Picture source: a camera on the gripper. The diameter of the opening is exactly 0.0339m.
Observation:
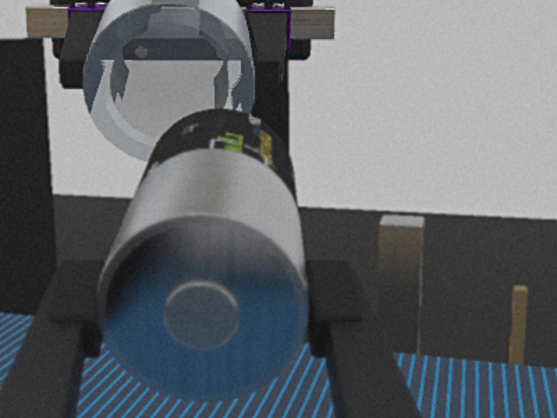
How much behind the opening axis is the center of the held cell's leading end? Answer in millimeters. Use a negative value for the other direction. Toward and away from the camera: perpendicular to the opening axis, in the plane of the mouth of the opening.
0.0

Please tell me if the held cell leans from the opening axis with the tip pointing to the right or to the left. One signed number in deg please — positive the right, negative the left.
4

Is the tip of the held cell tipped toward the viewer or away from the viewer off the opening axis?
away
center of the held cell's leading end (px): [220, 179]
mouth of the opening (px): [169, 88]
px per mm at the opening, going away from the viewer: 3.3
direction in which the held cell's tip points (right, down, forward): [0.05, -0.35, 0.93]
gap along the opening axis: 54.5 mm
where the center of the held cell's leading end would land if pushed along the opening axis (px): [217, 90]
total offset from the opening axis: 13.7 mm
